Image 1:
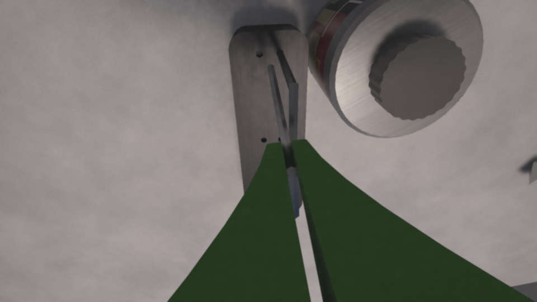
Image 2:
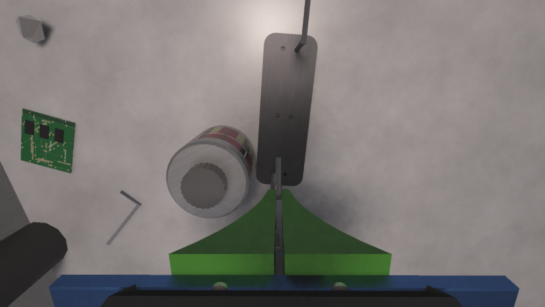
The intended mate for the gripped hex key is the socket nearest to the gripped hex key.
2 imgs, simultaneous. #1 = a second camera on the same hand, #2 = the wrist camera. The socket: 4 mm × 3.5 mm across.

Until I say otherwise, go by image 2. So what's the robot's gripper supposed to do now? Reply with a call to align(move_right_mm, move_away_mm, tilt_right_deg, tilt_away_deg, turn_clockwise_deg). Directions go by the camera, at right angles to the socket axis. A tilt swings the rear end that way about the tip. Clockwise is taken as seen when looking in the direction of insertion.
align(4.5, 2.3, 1, 15, 5)
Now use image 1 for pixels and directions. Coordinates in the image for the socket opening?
[259, 53]
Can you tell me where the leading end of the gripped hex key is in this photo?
[270, 67]
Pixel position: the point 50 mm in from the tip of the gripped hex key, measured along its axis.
[285, 143]
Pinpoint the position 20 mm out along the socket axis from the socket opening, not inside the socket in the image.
[260, 62]
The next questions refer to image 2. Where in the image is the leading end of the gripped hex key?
[280, 181]
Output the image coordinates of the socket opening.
[285, 174]
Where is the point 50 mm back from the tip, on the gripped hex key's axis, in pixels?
[278, 192]
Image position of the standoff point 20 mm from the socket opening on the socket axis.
[285, 182]
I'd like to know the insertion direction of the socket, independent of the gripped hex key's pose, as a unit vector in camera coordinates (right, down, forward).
[0.02, -0.28, 0.96]
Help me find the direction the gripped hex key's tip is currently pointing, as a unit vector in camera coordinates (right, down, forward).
[0.04, -0.03, 1.00]
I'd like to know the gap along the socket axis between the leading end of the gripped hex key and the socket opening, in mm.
22 mm
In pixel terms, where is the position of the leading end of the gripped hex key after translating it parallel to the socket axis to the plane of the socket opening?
[279, 172]
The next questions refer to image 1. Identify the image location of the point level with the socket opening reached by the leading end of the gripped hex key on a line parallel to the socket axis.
[268, 56]
